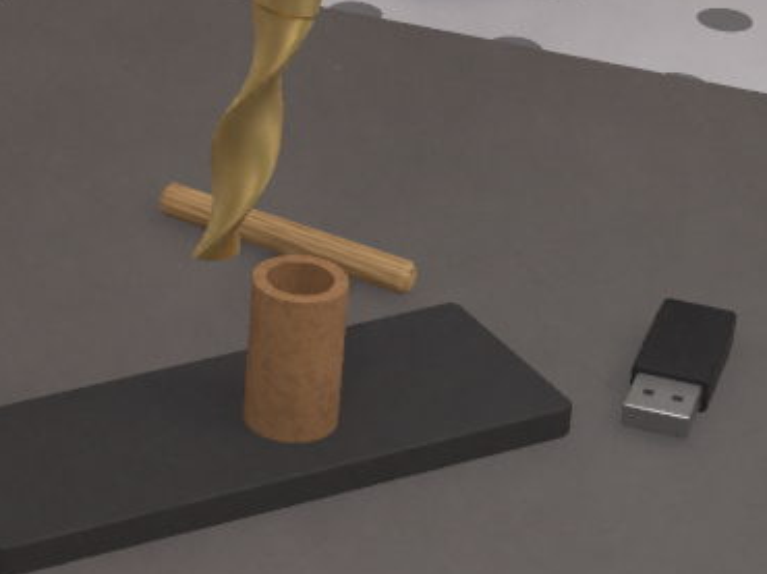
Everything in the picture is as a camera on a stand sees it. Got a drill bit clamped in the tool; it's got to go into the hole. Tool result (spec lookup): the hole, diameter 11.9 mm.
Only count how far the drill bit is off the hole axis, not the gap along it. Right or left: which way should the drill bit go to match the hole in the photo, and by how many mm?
Right, 15 mm
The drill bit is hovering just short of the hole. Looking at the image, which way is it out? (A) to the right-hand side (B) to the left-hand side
B
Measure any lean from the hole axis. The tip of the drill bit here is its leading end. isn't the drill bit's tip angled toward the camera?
yes
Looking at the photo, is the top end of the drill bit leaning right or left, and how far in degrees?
Right, 11°
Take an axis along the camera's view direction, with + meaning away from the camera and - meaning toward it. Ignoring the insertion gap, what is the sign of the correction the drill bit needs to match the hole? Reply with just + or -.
+
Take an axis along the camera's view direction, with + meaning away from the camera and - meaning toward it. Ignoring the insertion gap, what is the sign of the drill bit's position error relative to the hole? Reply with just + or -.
-
